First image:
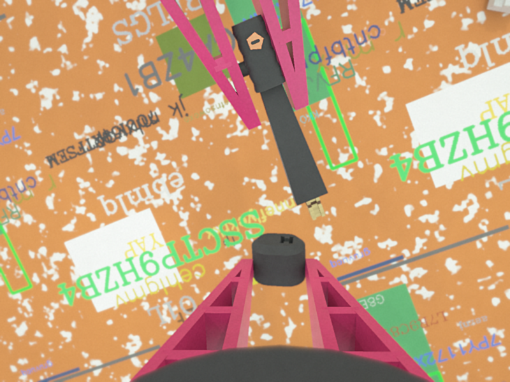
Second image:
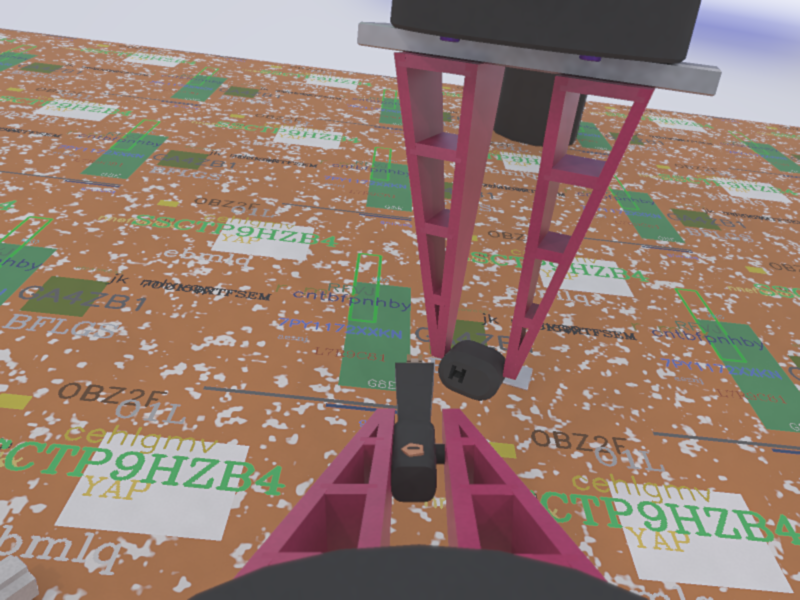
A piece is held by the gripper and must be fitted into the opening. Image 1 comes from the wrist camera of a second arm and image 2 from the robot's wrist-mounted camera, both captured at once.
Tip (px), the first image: (317, 215)
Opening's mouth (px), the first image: (286, 239)
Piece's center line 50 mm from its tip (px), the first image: (265, 72)
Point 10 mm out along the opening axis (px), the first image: (286, 215)
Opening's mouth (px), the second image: (457, 374)
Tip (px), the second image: (414, 361)
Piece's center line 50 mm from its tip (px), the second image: (413, 446)
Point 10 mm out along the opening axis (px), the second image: (448, 384)
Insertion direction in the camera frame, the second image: [0.33, -0.20, 0.92]
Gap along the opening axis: 12.5 mm
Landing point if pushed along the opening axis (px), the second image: (427, 349)
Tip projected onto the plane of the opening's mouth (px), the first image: (317, 246)

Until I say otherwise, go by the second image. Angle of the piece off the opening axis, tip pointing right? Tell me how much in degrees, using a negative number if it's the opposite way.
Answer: -18

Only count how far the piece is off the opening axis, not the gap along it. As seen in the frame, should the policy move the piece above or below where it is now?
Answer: Below

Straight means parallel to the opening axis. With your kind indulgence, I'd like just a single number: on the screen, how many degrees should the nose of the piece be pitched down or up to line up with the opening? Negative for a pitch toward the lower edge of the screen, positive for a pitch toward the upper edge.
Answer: -4°

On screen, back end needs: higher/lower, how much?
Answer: Higher, 4°

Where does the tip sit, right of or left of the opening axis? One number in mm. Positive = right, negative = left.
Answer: -9.5

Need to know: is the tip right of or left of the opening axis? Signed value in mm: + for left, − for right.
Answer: +9.5

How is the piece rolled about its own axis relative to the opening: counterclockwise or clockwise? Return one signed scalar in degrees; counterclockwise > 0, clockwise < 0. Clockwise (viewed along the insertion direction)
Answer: +17

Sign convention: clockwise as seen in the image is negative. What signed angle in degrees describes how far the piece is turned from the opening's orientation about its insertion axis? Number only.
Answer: 17
